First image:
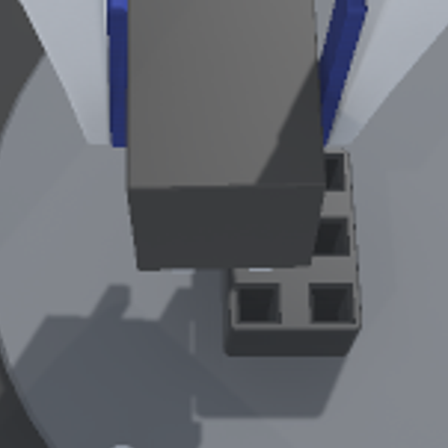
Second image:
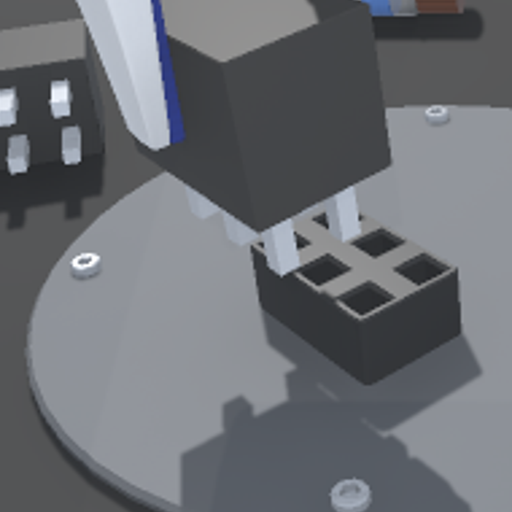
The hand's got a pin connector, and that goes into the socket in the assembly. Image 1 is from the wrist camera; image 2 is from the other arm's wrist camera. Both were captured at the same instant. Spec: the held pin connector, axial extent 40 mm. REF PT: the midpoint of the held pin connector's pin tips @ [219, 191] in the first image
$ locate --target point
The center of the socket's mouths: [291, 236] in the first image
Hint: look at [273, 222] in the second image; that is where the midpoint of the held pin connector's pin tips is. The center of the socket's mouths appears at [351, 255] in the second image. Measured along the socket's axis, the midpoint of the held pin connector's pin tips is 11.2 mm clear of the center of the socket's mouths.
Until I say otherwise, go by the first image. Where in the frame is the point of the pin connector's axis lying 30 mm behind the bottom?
[221, 97]

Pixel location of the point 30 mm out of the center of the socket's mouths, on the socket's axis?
[315, 152]

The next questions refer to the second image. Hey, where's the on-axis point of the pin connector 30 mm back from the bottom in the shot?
[240, 59]

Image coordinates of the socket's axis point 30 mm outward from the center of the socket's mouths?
[333, 100]

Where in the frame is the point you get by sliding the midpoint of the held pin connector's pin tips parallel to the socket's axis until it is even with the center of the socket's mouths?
[282, 278]

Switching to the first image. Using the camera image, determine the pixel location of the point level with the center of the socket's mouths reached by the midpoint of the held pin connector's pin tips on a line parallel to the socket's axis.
[215, 221]

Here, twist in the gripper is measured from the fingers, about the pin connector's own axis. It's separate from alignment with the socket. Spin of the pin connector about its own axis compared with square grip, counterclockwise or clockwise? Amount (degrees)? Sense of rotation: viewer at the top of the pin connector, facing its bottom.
0 deg

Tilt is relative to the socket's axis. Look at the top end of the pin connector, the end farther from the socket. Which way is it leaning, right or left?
Left

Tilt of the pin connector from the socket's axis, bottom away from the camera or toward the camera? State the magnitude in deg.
Away, 1 deg
